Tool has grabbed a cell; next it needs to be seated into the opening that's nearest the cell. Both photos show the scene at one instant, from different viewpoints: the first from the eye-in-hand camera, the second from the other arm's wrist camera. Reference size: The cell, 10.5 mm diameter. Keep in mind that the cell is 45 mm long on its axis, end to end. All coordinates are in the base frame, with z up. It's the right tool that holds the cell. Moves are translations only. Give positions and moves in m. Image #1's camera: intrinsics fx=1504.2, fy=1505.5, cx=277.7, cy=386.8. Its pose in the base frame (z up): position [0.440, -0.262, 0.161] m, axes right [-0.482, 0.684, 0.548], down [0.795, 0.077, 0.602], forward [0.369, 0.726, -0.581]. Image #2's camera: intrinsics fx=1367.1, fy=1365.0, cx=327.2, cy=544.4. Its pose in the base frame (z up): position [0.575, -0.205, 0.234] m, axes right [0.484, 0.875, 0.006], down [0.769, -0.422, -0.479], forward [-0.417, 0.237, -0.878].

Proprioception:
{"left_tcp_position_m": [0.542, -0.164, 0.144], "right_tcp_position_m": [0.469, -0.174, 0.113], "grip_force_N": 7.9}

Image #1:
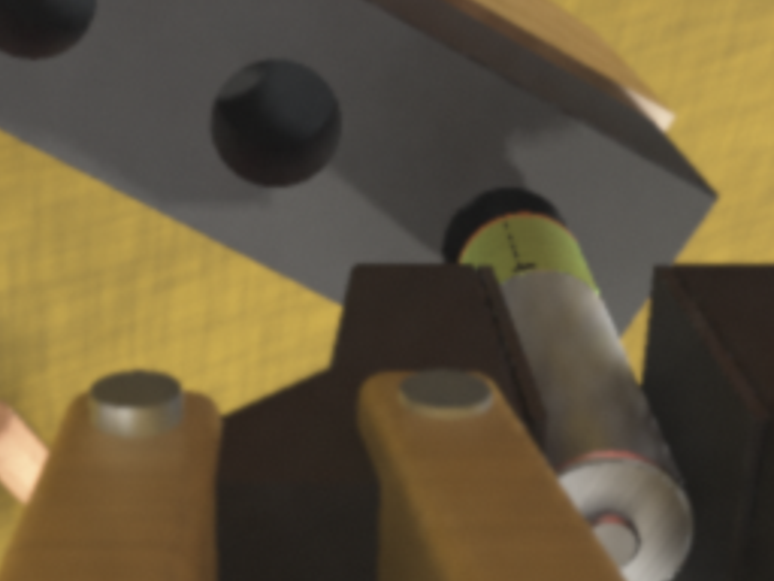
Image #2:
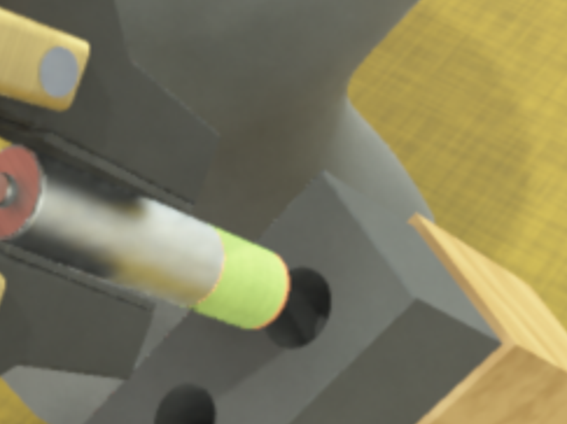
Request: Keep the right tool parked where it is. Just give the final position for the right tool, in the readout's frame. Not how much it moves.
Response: [0.469, -0.174, 0.113]
